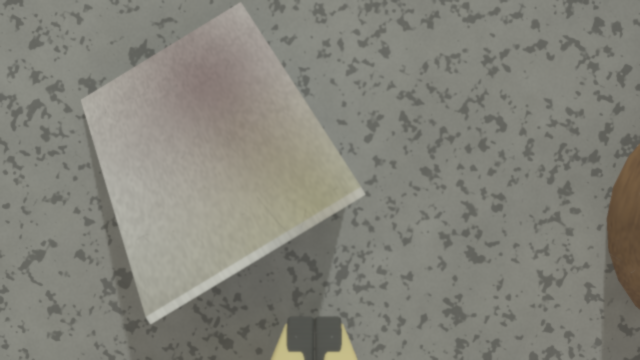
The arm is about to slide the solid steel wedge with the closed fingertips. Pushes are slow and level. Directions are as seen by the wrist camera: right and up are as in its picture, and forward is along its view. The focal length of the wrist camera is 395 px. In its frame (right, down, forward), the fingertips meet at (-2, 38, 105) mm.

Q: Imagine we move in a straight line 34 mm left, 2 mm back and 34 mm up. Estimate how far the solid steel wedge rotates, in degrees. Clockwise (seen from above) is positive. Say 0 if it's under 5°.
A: 30

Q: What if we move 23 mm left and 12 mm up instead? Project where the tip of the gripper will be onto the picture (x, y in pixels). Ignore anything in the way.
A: (227, 279)

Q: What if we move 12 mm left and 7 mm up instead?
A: (269, 299)

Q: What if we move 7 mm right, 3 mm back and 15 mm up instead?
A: (341, 270)
